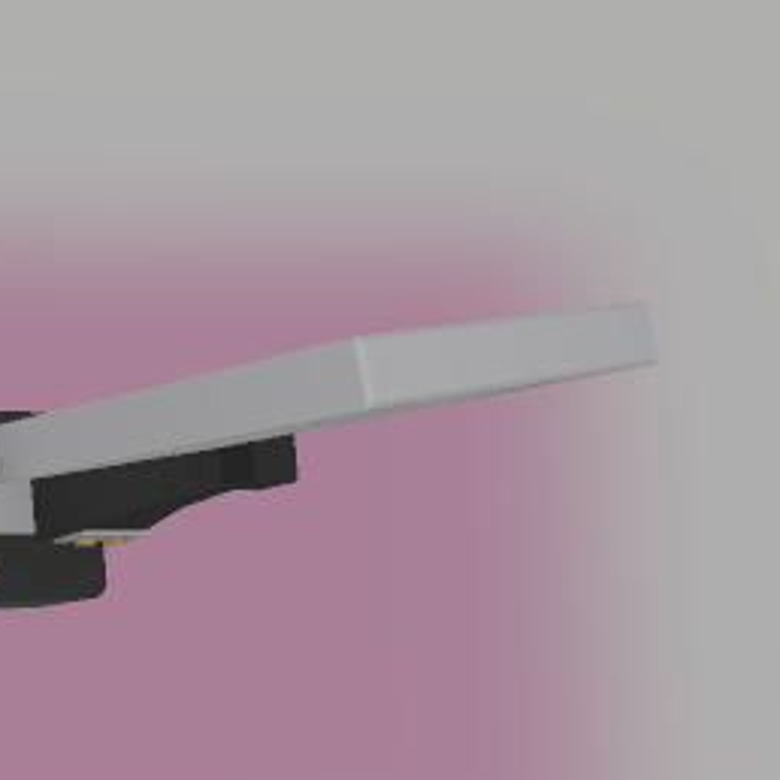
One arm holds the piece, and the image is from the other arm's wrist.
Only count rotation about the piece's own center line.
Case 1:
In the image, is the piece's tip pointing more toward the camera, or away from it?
toward
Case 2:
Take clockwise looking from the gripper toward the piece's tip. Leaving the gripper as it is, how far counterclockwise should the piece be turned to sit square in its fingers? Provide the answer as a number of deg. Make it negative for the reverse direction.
9.6
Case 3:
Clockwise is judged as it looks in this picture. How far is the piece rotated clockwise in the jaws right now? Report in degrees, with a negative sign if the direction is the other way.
-9.6
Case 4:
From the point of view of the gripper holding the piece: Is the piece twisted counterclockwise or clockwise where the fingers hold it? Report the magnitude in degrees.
9.6° clockwise
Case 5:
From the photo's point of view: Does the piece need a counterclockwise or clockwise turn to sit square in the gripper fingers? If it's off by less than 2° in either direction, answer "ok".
clockwise
